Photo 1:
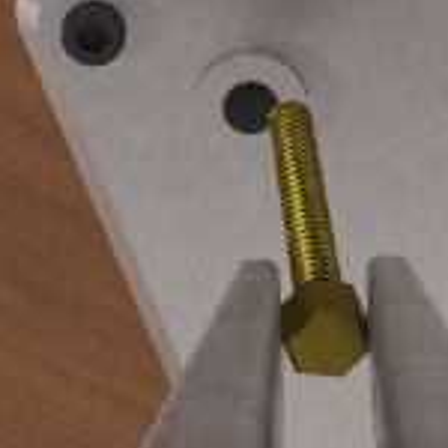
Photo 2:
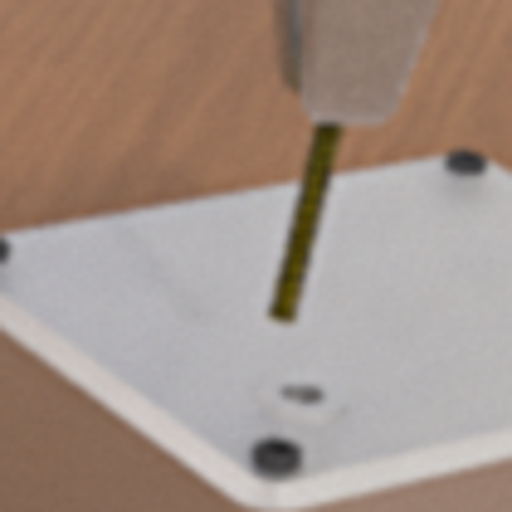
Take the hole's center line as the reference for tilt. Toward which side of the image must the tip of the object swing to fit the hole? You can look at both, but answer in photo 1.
Right
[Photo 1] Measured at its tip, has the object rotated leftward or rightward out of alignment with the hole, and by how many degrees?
Leftward, 4°
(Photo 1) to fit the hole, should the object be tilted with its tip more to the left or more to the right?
right
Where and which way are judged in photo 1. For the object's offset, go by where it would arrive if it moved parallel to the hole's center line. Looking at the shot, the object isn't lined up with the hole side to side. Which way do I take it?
Left
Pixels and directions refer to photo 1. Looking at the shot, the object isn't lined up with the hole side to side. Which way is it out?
Right
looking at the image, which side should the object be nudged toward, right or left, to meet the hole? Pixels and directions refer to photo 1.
left
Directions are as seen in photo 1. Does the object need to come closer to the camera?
No.
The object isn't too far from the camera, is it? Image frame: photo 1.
No, it isn't.
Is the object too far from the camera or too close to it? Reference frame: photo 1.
Too close to the camera, by 2 mm.
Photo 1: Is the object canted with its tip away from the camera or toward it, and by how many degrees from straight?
Tip toward the camera, 10°
